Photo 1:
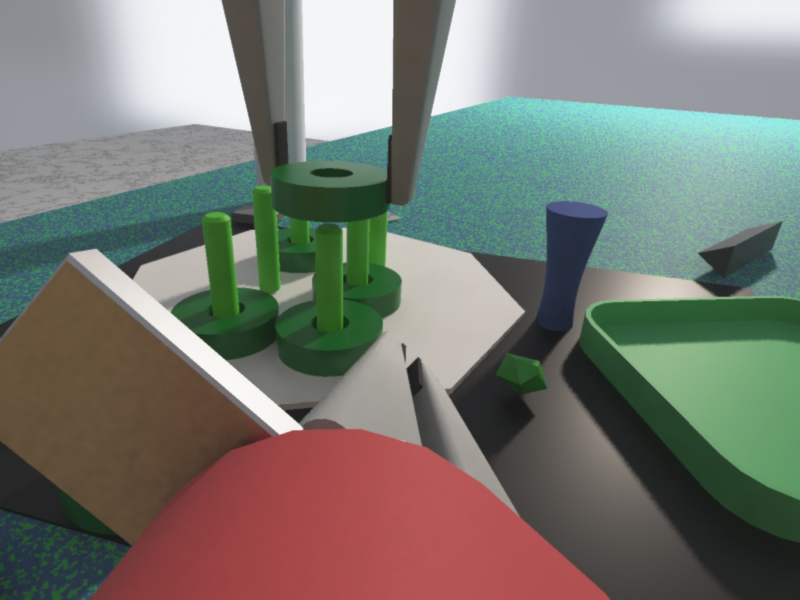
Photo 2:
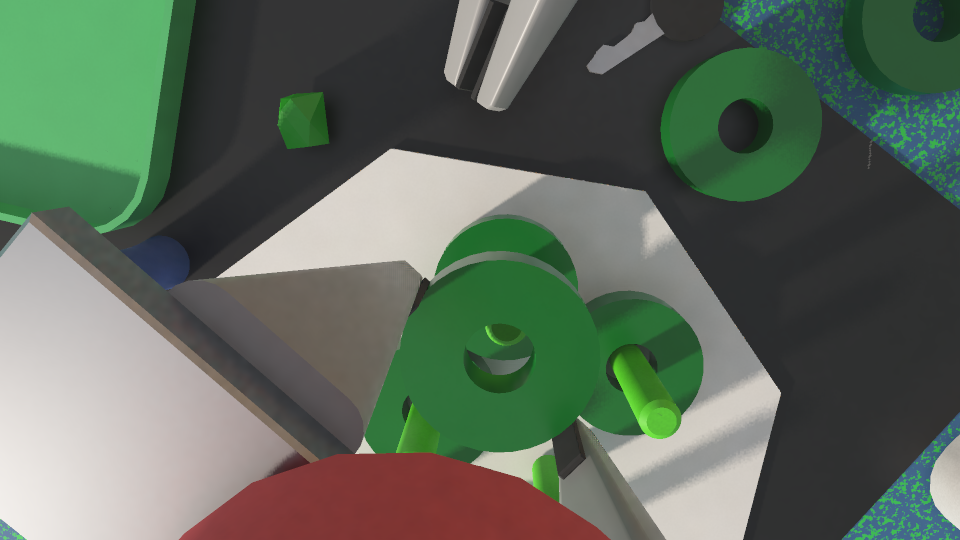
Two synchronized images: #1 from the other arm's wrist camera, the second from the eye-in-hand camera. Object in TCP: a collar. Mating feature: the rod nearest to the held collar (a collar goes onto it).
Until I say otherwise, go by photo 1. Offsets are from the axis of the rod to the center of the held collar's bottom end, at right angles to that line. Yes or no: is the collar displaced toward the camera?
No
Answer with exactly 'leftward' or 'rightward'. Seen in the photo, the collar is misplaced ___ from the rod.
rightward
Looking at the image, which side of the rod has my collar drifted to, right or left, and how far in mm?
Right, 1.3 mm
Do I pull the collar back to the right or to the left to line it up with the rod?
left
